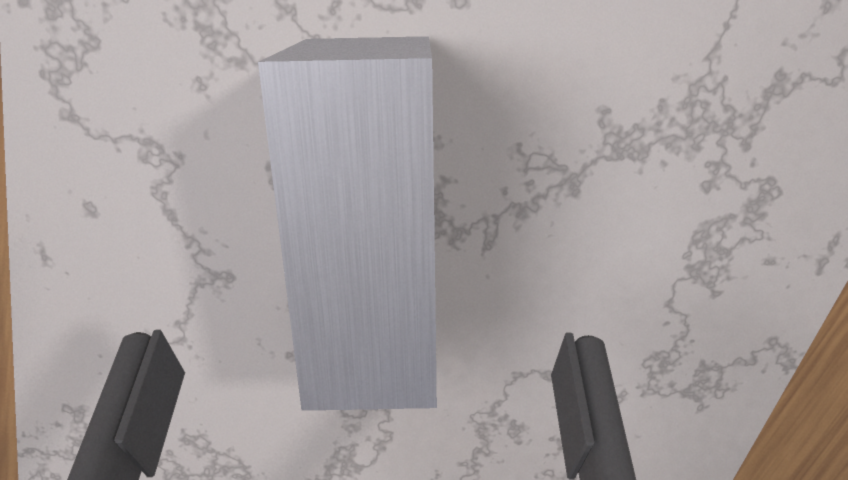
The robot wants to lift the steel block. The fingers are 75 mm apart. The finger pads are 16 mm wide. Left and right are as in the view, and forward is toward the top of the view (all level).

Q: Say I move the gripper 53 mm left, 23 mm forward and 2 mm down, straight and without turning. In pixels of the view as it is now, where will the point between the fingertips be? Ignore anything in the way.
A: (73, 239)

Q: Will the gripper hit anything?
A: Yes.

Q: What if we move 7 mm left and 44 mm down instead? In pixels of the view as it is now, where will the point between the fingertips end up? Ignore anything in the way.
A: (355, 258)

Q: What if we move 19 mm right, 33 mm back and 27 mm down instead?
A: (453, 401)

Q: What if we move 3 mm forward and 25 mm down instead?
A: (374, 282)

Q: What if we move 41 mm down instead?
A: (379, 262)

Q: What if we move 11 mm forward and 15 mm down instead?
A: (370, 268)
